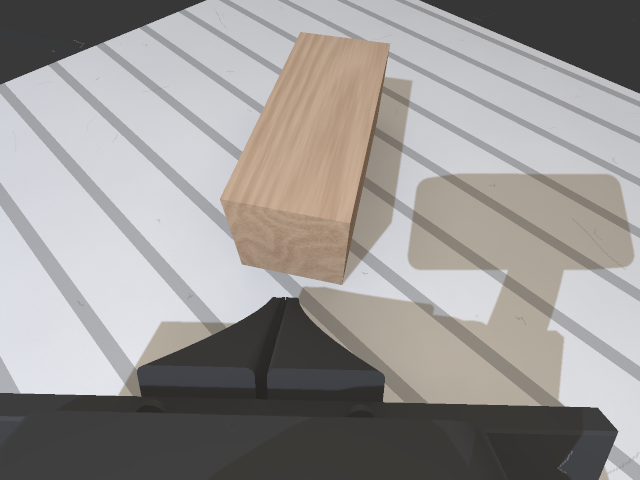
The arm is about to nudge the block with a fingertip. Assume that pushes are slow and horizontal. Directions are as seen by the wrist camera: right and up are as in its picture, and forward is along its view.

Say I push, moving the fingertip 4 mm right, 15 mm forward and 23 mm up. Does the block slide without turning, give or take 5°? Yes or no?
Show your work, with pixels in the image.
The push goes from [285, 318] to [302, 241].
In the image, it goes mostly up.
The center of mass is at [319, 148]. Projected to the push's height, it's at [319, 164].
The push's line passes through the center of mass.
Pushing up, through the center of mass, slides it with almost no turn.
Answer: Yes
